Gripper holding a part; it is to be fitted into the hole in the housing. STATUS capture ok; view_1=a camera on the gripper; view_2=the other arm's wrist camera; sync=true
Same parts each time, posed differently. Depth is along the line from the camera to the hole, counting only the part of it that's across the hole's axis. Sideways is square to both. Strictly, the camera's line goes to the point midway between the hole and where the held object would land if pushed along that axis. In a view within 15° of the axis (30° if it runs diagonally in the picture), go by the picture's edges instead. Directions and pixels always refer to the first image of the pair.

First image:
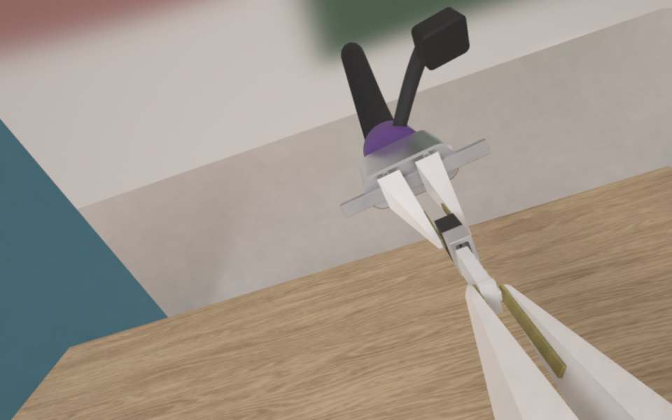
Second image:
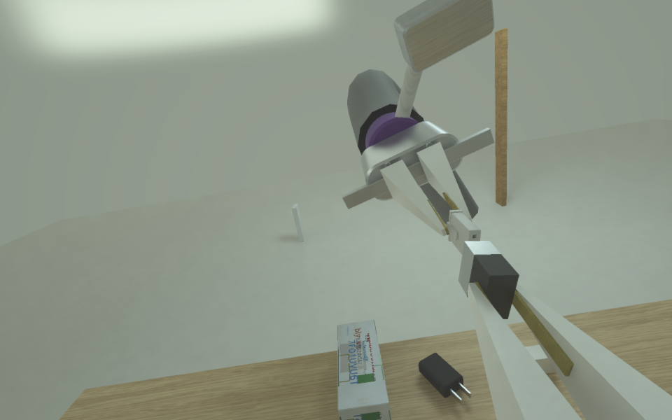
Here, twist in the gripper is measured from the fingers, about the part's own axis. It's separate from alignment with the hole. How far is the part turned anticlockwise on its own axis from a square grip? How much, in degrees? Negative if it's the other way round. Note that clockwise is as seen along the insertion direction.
+22
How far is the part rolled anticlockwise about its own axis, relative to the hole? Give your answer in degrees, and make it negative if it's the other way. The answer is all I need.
-3
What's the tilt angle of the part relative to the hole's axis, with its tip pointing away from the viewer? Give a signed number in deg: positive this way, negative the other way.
-5
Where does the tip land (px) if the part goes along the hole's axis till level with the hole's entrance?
(459, 252)
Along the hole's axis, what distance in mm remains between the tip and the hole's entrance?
6.5 mm

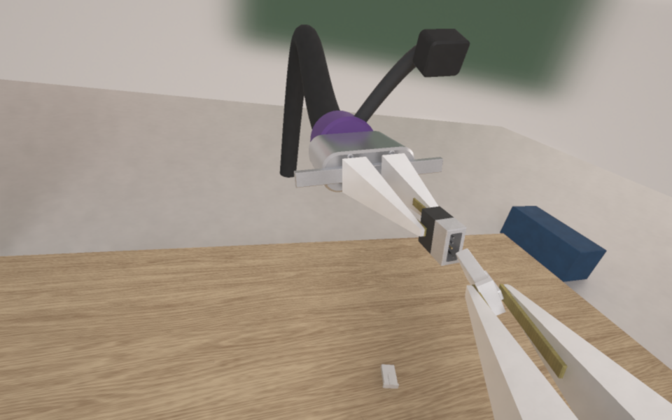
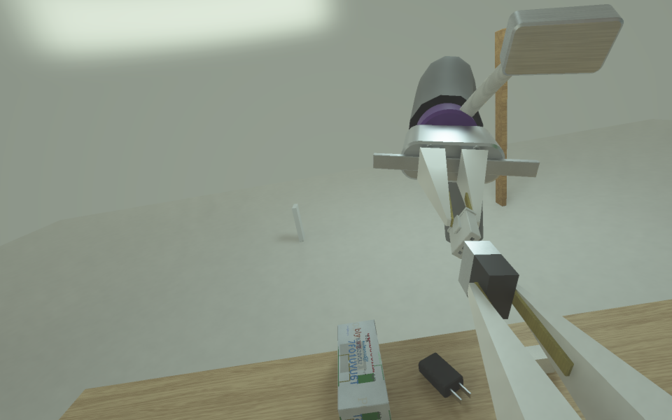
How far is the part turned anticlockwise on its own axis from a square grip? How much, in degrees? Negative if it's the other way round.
+27
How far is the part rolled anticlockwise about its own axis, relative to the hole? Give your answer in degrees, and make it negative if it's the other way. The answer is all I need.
+27
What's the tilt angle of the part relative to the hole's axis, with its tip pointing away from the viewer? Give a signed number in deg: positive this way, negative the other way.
+12
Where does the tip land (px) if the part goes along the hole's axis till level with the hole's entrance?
(451, 248)
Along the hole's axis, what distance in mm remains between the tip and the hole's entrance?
12.2 mm

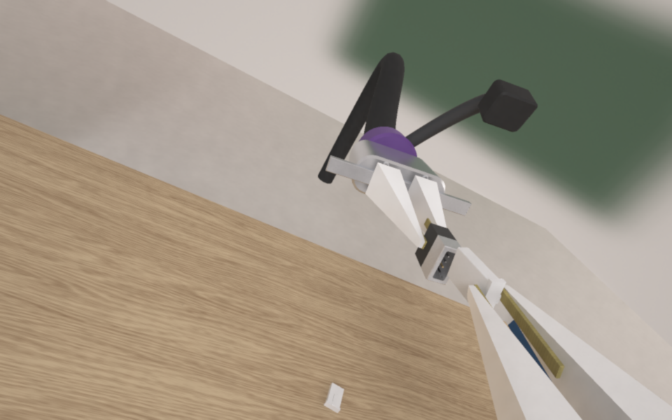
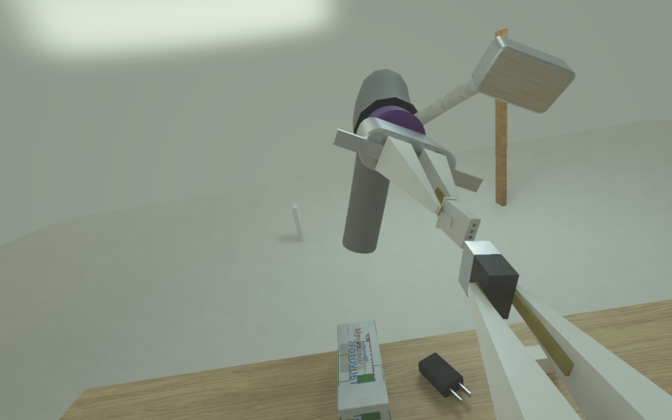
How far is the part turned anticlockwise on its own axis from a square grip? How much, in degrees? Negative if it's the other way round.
-11
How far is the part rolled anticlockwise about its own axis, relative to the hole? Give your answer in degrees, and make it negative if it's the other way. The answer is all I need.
+9
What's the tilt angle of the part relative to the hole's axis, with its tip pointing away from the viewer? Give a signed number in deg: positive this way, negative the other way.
-8
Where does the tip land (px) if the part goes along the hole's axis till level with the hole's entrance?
(451, 251)
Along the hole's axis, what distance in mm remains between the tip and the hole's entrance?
8.3 mm

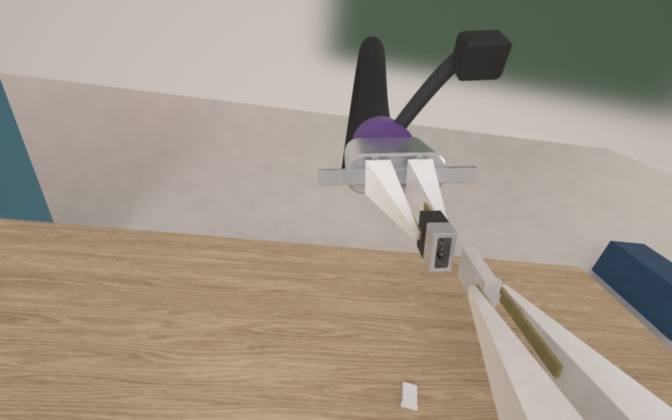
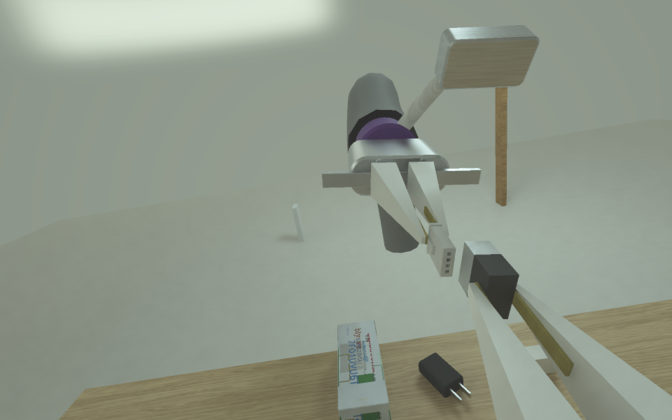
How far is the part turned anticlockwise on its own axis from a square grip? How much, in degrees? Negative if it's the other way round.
0
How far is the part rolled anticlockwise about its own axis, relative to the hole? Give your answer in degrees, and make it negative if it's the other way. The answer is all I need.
0
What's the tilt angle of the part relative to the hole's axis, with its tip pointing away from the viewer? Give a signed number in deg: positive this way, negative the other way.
-1
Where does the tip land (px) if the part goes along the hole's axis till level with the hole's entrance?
(463, 258)
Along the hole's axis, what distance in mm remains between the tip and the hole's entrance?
2.9 mm
